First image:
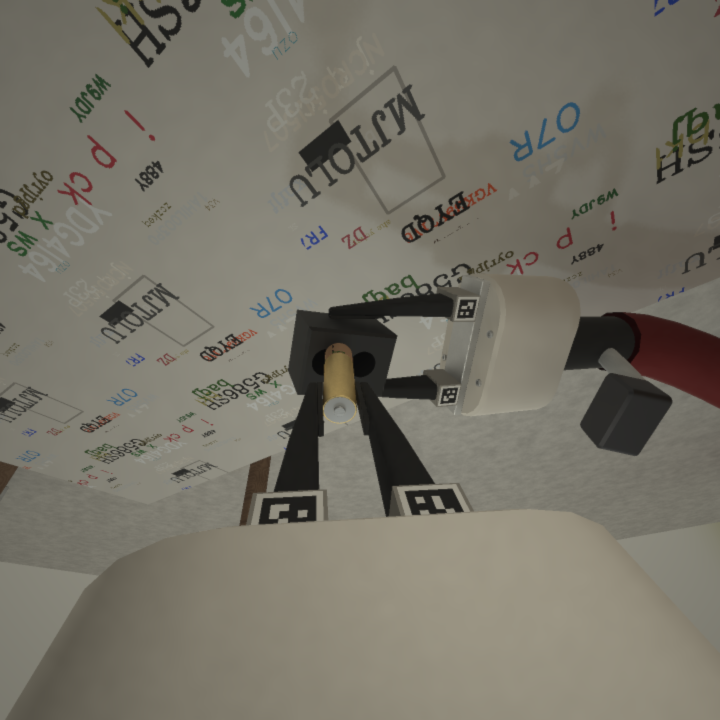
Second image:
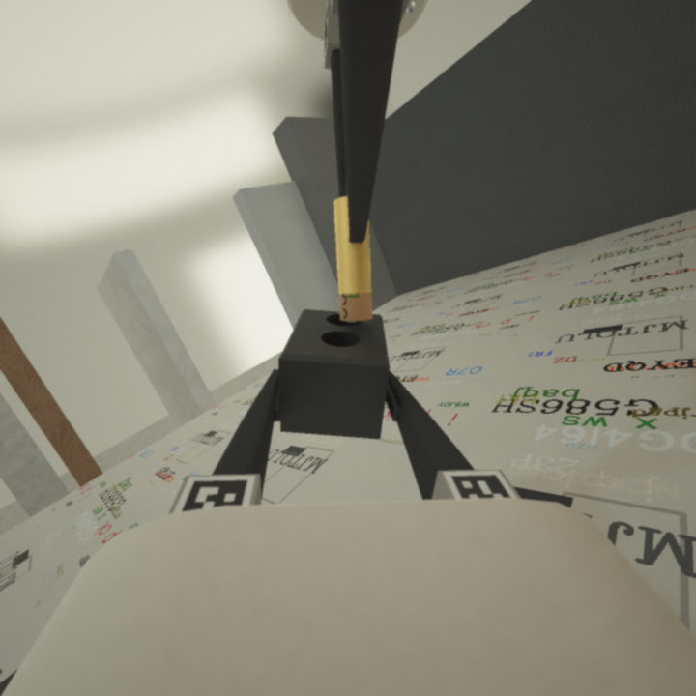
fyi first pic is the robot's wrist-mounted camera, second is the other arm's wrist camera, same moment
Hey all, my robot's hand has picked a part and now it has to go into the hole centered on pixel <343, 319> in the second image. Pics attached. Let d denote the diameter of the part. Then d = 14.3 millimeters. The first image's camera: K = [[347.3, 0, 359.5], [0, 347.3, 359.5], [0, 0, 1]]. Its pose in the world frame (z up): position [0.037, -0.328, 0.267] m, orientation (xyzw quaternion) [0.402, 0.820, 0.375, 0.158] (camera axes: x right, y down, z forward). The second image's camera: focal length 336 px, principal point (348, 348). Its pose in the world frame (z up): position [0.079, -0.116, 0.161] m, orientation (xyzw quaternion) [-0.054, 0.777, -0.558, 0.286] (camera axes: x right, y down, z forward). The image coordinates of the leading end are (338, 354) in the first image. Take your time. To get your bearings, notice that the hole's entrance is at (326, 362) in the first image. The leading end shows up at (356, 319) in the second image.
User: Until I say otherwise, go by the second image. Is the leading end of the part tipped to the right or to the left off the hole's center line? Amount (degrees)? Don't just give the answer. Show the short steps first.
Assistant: Leading end at (356, 319)
30 mm back along its center line: (353, 249)
If it were straight, that would be at (361, 250)
The difference has a component of 8.4 px to the left
At about 2.4 px/mm, that's 8.4 / 2.4 = 3.5 mm
Its back end leans asin(3.5 / 30) = 7° that way, so its leading end points to the right
Final answer: right, 7 deg
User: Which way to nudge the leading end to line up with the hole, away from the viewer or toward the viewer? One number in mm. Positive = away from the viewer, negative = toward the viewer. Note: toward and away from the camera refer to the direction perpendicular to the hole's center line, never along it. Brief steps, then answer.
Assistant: The second image: leading end at (356, 319), hole at (343, 319)
The first image: leading end at (338, 354), hole at (326, 362)
Let g be the gap along the axis, d the offset away from the second image's camera, and s the offset to the right in the second image
s ≈ 5.8 mm
In the second image it looks 0.4 mm out along the axis: 0.94 g + 0.35 d - 0.01 s = 0.4
In the first image it looks 7.8 mm across the axis (right is positive): -0.78 d + 0.63 s = 7.8
Solving: g = 2.5 mm, d = -5.3 mm
Final answer: 5.3
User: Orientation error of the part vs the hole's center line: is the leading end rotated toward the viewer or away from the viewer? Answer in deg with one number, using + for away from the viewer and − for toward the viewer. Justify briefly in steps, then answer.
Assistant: If it were straight, the part would be seen about 70° from end-on
It's seen about 85° from end-on
Its back end leans 85 - 70 = 15° away from the viewer, so its leading end points toward the viewer
Final answer: -15
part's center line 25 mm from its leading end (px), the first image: (339, 378)
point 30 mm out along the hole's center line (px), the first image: (342, 387)
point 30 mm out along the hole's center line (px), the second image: (347, 253)
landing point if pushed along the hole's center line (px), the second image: (355, 324)
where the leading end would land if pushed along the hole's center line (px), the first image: (337, 353)
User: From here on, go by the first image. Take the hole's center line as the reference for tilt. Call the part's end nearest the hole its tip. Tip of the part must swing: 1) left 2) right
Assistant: 1
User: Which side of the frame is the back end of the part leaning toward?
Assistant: Left
